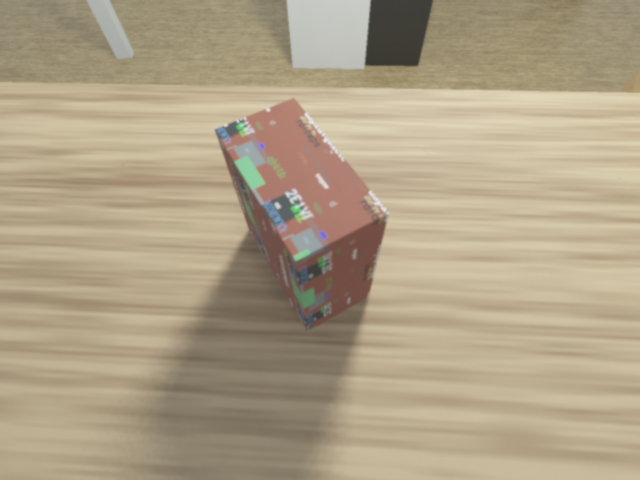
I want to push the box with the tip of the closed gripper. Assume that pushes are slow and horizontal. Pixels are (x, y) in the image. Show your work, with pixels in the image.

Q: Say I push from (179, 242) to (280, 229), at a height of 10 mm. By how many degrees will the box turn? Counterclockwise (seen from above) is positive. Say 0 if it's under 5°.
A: Center of mass: (301, 223)
Looking along the push, its line passes 19 mm left of the center of mass.
Pushing on the left turns it clockwise.
Answer: -31
